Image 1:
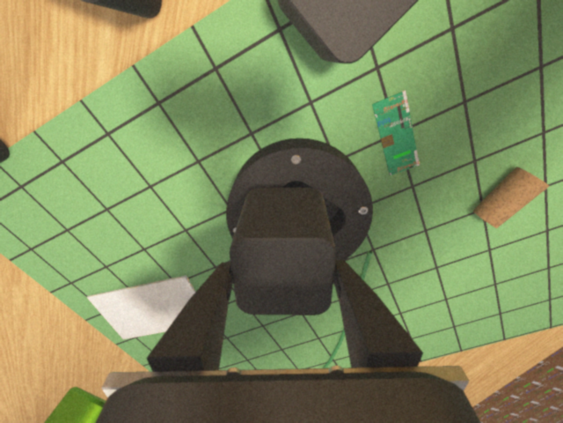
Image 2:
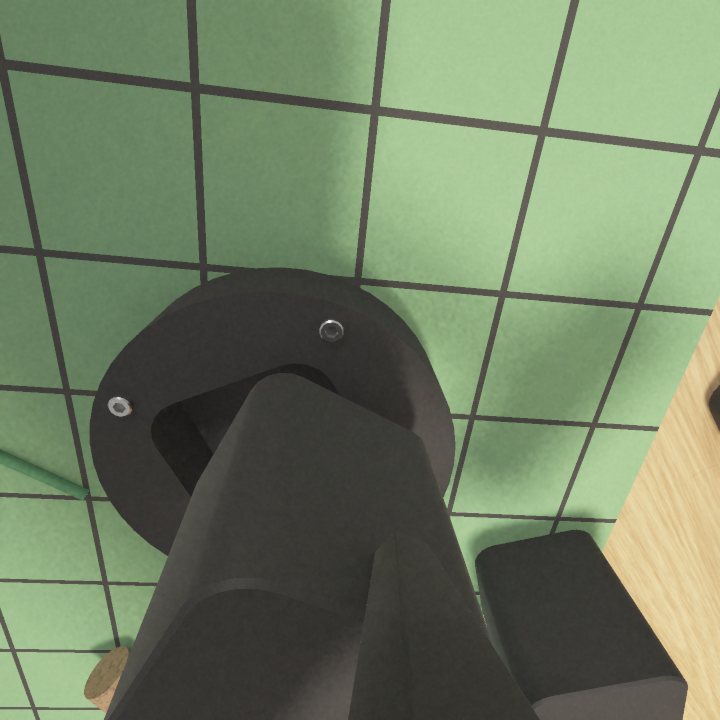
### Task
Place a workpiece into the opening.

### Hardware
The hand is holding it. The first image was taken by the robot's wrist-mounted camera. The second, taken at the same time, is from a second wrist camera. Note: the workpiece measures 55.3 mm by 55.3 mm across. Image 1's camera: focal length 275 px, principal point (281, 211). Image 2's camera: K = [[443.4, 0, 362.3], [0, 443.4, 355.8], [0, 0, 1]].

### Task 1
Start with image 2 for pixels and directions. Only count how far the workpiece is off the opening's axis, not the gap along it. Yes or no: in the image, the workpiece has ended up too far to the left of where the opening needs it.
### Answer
No

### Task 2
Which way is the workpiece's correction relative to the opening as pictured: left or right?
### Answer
Left

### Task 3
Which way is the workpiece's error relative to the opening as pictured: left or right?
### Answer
Right

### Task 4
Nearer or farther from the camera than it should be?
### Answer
nearer

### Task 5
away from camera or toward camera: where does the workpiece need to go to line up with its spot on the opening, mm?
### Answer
away from camera, 7.4 mm
